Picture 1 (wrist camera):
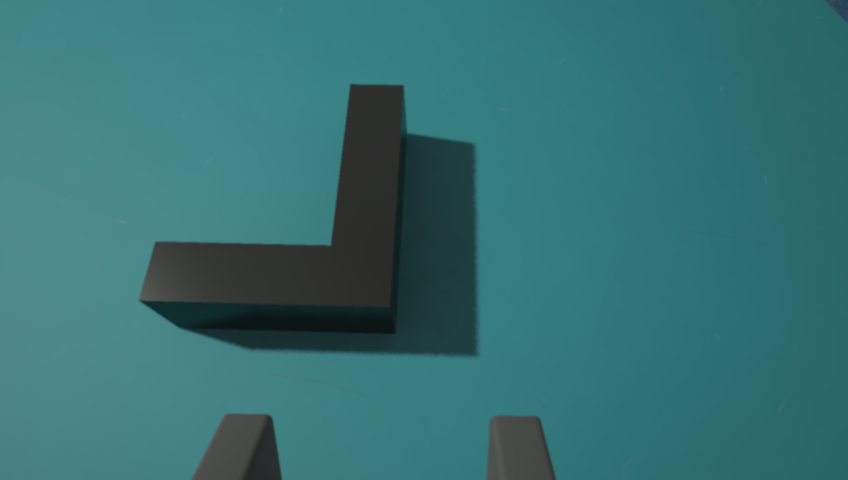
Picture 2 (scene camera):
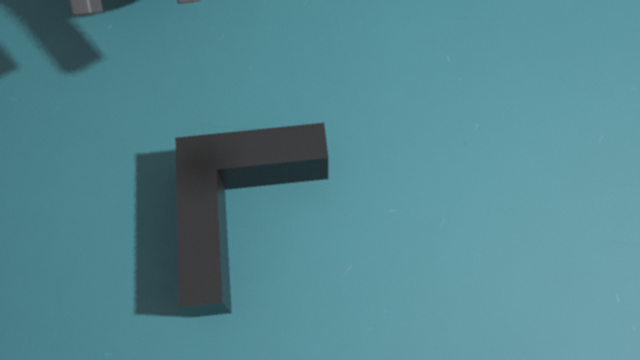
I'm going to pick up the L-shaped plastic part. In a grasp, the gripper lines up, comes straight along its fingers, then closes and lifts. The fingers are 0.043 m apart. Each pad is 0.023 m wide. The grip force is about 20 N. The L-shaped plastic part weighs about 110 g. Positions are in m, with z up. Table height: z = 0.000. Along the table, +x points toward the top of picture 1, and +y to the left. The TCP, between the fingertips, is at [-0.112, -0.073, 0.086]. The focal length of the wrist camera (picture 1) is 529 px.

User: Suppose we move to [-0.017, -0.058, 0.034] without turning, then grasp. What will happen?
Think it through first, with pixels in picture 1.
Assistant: Open fingertips: [305, 191] and [420, 191]
Their height above the table: 0.034 m
Way in: clear.
The fingers overlap it by 0.011 m from their tips.
Width at the pads: 0.022 m
Once gripped, the pads press on it head-on.
Weight: about 110 g
Center of mass: [326, 236]
The pads can hold that.
Answer: It's held firmly, and lifts cleanly.

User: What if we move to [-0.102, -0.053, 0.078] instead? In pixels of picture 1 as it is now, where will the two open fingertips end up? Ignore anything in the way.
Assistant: [209, 407] and [396, 408]

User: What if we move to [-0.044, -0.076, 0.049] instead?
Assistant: [343, 237] and [475, 237]
